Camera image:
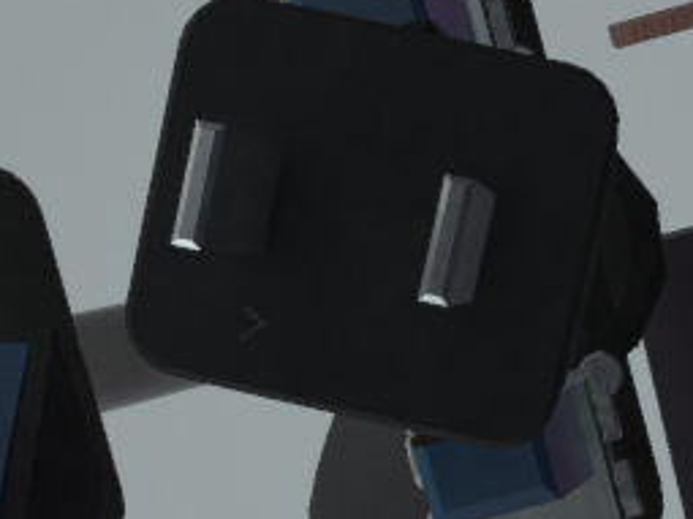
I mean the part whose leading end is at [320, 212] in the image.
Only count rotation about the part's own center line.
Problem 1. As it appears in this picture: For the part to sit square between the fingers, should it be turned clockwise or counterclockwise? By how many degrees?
counterclockwise, 28°
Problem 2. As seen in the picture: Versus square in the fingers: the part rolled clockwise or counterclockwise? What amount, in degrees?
clockwise, 28°
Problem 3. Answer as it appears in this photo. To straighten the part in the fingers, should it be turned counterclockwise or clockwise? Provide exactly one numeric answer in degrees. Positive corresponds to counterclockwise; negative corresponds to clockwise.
28
